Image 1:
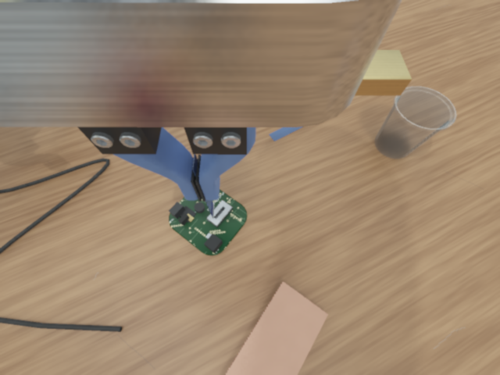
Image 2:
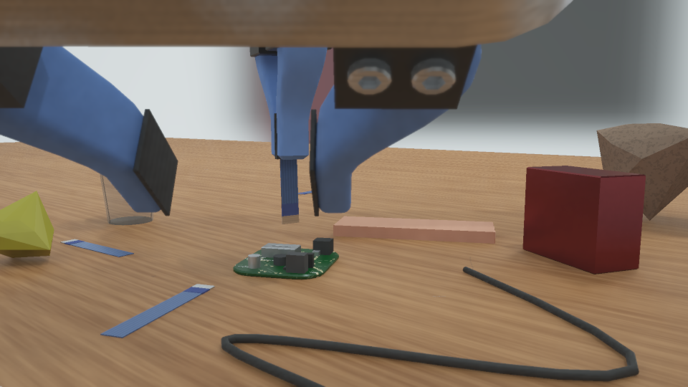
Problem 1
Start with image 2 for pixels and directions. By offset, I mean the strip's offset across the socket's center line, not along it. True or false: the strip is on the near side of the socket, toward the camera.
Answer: True

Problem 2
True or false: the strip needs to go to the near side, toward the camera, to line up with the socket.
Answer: False

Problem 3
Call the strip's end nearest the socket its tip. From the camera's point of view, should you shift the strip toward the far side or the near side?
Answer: The far side

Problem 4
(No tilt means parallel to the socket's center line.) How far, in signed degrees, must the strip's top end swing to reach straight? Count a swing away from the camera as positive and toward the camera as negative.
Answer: +2.2°

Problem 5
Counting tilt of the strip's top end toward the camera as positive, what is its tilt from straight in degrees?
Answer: 2.2°

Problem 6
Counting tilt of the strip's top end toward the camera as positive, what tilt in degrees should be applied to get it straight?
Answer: -2.2°

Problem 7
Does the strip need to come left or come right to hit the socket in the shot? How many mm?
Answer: Left, 4.8 mm

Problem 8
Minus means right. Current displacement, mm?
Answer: -4.8 mm
